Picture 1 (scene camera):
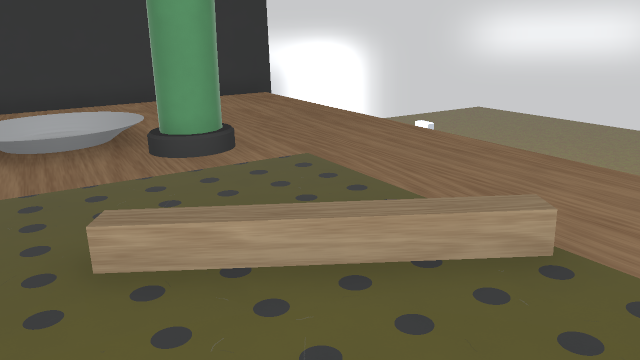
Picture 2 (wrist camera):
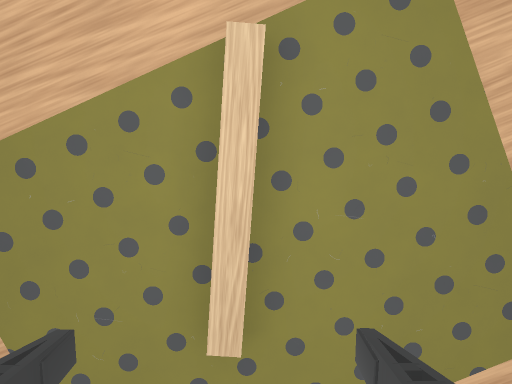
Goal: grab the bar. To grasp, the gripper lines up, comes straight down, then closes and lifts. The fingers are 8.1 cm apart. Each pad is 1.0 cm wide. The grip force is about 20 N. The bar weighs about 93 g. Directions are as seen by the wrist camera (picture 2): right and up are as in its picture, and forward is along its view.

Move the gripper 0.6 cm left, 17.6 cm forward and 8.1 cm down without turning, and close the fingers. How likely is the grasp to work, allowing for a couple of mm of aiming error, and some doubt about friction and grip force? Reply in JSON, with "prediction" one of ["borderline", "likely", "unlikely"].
{"prediction": "borderline"}

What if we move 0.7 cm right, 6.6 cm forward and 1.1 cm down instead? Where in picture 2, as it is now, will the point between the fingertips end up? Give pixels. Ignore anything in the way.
[247, 307]

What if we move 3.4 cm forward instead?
[226, 306]

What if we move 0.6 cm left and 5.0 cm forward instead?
[215, 293]
